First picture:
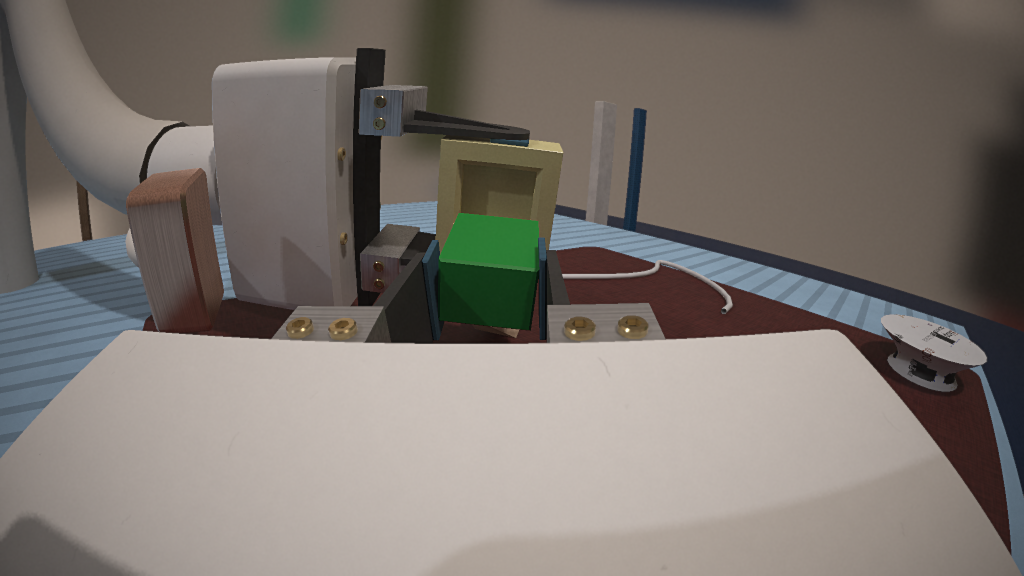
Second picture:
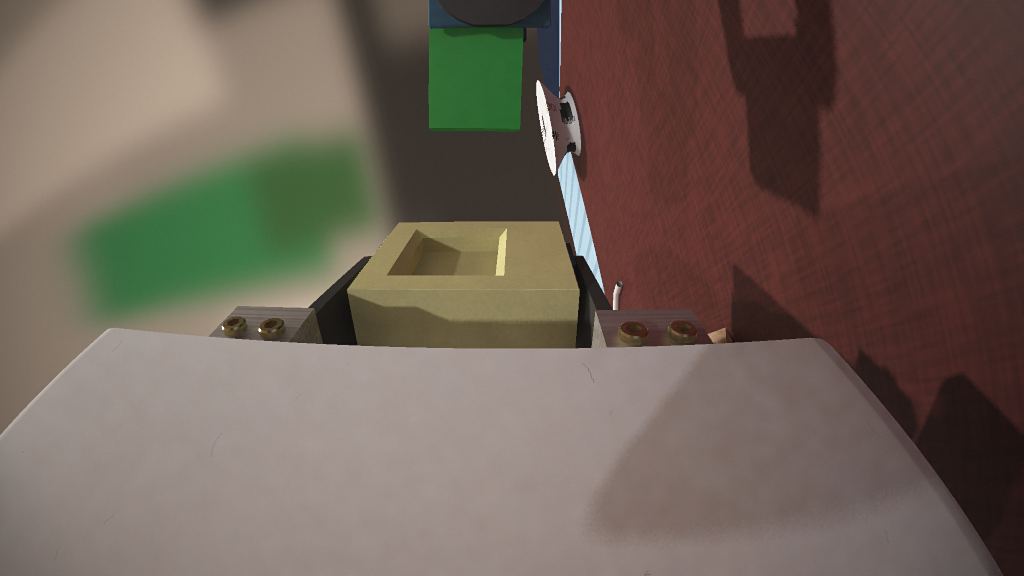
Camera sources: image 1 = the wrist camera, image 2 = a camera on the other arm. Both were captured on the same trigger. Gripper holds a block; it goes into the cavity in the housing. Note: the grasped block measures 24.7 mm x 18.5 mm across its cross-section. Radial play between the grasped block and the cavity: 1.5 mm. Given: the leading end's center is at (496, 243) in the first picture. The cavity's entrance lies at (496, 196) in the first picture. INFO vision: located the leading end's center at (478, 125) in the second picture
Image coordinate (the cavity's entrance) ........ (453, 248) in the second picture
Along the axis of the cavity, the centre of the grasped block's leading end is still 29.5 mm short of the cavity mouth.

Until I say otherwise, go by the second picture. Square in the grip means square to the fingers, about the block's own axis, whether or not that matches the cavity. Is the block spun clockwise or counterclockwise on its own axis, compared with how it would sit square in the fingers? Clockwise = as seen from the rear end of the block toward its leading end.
Clockwise
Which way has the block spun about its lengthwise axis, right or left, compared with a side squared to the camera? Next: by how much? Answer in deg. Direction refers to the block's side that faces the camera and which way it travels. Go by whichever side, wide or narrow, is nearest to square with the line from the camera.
4° left
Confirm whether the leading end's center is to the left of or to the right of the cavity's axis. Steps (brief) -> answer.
Leading end at (478, 125), cavity at (453, 248)
Gap along the axis ≈ 29.5 mm
Pushed straight in, it lands at (481, 245)
Its miss has a component of 27.8 px right
Scale that way ≈ 4.06 px/mm
Offset = 27.8 / 4.06 = 6.8 mm
Answer: Right
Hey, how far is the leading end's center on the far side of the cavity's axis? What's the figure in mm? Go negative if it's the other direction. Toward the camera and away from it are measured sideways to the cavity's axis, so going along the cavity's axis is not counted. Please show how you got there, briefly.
The second picture: leading end at (478, 125), cavity at (453, 248)
The first picture: leading end at (496, 243), cavity at (496, 196)
Let g be the gap along the axis, d the offset away from the second picture's camera, and s the offset to the right in the second picture
s ≈ 6.9 mm
In the second picture it looks 28.0 mm out along the axis: 0.94 g + 0.35 d - 0.01 s = 28.0
In the first picture it looks 3.1 mm across the axis (right is positive): 0.97 d + 0.23 s = 3.1
Solving: g = 29.3 mm, d = 1.6 mm
Answer: 1.6
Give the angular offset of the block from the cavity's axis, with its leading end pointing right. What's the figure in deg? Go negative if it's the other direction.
-2
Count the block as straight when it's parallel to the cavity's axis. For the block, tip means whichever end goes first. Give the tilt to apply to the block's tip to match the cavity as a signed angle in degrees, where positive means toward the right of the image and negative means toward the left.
+2°
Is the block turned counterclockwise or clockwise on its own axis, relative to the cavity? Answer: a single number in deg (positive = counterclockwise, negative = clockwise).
1
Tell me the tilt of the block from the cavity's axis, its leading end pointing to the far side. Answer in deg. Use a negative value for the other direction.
1
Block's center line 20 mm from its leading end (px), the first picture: (490, 272)
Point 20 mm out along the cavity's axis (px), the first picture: (493, 213)
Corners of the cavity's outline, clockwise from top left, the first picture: (462, 165), (537, 173), (530, 227), (458, 219)
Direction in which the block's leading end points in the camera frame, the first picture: [0.04, -0.47, 0.88]
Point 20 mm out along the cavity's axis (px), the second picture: (449, 167)
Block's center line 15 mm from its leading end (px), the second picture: (479, 60)
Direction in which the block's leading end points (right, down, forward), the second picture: [-0.03, 0.90, 0.42]
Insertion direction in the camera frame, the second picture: [0.00, 0.91, 0.42]
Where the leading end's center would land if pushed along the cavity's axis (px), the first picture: (501, 213)
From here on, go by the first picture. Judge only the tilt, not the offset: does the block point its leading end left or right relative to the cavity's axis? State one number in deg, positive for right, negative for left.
0
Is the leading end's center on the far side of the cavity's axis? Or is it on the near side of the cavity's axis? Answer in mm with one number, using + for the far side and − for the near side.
6.4
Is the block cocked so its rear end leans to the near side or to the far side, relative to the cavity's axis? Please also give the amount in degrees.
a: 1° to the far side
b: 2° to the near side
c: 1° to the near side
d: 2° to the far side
d
